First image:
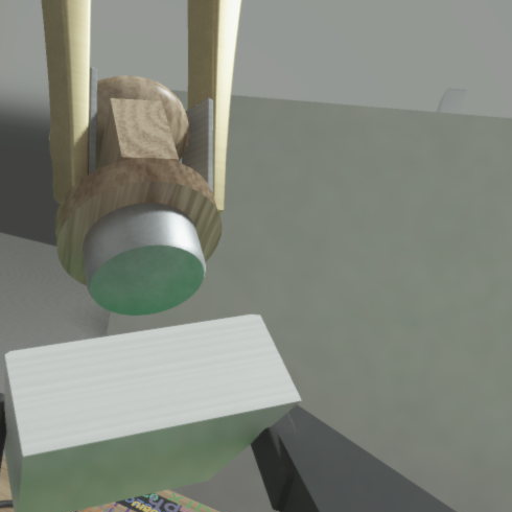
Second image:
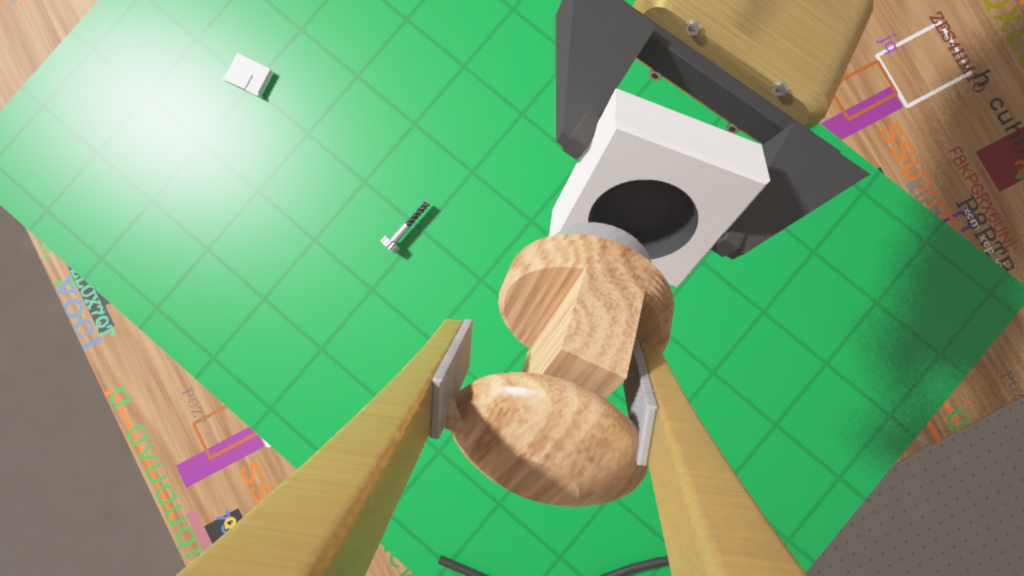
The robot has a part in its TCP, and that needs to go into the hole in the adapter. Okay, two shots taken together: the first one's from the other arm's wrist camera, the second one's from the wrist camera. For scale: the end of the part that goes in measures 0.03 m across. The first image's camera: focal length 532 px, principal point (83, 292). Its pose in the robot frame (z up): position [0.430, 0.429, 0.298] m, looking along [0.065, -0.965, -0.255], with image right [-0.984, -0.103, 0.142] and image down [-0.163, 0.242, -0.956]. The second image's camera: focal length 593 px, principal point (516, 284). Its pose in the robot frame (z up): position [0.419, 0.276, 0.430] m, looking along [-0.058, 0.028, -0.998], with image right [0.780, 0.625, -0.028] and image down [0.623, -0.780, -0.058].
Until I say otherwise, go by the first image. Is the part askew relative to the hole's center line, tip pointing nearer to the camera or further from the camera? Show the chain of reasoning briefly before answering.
Tip at (146, 283)
50 mm back along its center line: (121, 153)
If it were straight, that would be at (97, 147)
The difference has a component of 12.0 px further from the camera
At about 2.42 px/mm, that's 12.0 / 2.42 = 5.0 mm
Its tail end leans asin(5.0 / 50) = 6° that way, so its tip points nearer to the camera
Answer: Nearer
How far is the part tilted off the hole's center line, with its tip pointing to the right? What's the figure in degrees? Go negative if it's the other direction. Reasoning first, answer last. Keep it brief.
Tip at (146, 283)
50 mm back along its center line: (121, 153)
If it were straight, that would be at (97, 147)
The difference has a component of 21.9 px to the right
At about 3.34 px/mm, that's 21.9 / 3.34 = 6.6 mm
Its tail end leans asin(6.6 / 50) = 8° that way, so its tip points to the left
Answer: -8
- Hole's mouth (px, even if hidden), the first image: (116, 392)
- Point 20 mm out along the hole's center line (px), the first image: (94, 316)
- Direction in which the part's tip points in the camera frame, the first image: [0.09, 0.80, -0.59]
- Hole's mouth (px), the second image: (642, 222)
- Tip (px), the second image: (598, 262)
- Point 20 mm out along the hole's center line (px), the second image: (642, 269)
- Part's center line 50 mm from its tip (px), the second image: (552, 420)
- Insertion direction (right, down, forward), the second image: [0.13, -0.74, 0.66]
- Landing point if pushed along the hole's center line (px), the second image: (601, 201)
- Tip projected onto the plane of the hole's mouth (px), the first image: (181, 376)
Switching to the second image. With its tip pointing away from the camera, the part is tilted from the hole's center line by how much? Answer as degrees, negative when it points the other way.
1
